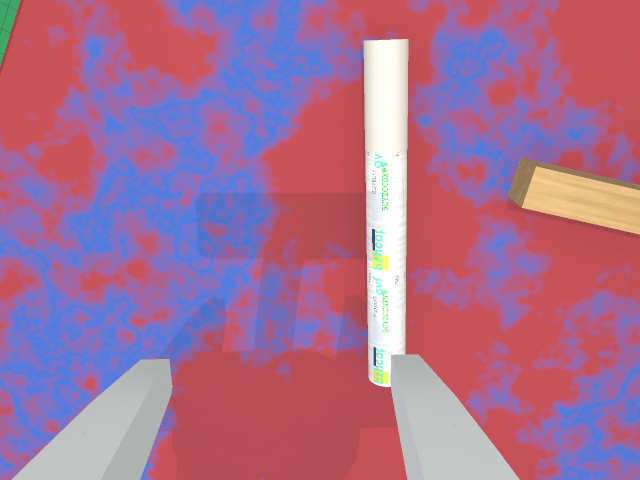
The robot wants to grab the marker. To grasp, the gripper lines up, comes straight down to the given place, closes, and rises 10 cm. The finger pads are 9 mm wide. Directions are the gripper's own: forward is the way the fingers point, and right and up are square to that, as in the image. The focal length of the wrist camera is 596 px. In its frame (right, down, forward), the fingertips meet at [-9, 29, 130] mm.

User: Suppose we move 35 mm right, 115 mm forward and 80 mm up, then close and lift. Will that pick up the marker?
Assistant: No.

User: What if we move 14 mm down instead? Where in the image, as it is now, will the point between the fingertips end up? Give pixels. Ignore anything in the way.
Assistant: [283, 423]

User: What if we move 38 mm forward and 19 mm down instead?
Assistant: [291, 358]

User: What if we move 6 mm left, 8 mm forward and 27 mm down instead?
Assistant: [261, 449]

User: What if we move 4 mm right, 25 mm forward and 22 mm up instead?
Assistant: [297, 238]
